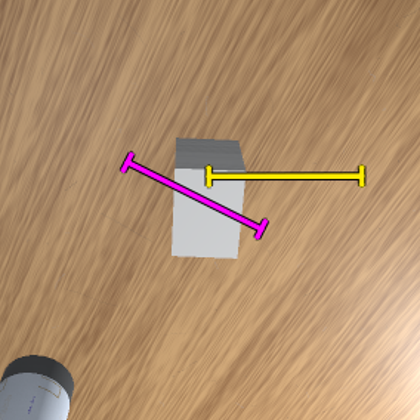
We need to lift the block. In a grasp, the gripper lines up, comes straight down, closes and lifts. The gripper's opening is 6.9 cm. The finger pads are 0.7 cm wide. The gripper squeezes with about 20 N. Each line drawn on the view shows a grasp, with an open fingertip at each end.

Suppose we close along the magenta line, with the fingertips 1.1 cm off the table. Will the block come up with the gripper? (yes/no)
yes
